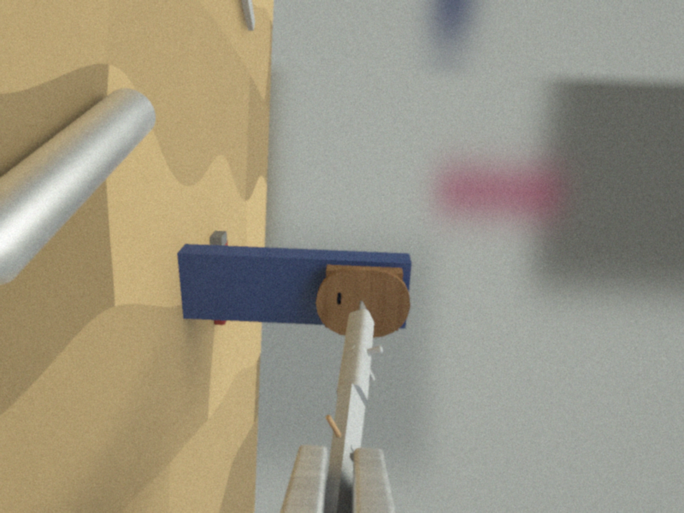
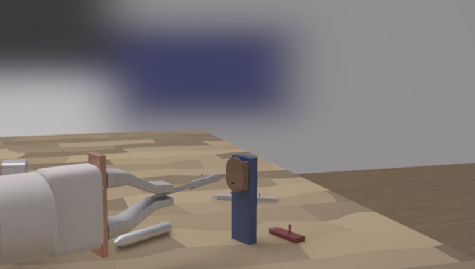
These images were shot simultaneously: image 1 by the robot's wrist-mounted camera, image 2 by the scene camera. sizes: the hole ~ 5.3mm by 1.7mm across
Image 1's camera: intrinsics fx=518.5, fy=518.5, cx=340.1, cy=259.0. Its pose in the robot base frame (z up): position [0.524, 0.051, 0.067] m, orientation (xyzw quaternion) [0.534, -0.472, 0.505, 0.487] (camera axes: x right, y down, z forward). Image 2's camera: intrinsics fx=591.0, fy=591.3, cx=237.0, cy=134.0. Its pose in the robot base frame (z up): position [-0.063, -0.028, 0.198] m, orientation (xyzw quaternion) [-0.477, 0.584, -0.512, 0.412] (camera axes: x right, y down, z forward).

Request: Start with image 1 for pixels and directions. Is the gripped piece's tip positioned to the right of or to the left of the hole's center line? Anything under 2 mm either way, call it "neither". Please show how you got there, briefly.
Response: Tip at (363, 305), hole at (339, 298)
Gap along the axis ≈ 10.3 mm
Pushed straight in, it lands at (362, 293)
Its miss has a component of 23.5 px to the right
Scale that way ≈ 2.62 px/mm
Offset = 23.5 / 2.62 = 9.0 mm
Final answer: right
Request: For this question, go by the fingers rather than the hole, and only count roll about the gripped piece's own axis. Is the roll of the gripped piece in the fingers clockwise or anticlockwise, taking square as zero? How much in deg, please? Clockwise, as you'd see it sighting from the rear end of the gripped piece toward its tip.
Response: anticlockwise, 25°
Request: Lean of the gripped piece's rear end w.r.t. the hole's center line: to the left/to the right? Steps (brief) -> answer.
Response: Tip at (363, 305)
50 mm back along its center line: (350, 408)
If it were straight, that would be at (364, 390)
The difference has a component of 13.3 px to the left
At about 3.63 px/mm, that's 13.3 / 3.63 = 3.7 mm
Its rear end leans asin(3.7 / 50) = 4° that way, so its tip points to the right
Final answer: left
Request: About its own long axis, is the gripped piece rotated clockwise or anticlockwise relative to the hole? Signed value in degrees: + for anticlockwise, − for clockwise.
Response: 25
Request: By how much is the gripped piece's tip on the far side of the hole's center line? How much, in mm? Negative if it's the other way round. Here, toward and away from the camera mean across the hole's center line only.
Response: -2.7
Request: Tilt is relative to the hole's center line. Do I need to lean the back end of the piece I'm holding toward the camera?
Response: Yes.
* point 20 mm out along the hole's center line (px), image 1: (337, 324)
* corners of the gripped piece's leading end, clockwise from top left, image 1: (359, 300), (362, 299), (367, 310), (363, 311)
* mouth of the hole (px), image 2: (232, 183)
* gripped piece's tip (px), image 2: (223, 175)
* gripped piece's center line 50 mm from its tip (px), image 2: (187, 186)
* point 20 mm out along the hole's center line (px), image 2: (217, 185)
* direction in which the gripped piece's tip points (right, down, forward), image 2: [0.68, -0.16, 0.71]
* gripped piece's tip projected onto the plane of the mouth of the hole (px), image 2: (231, 174)
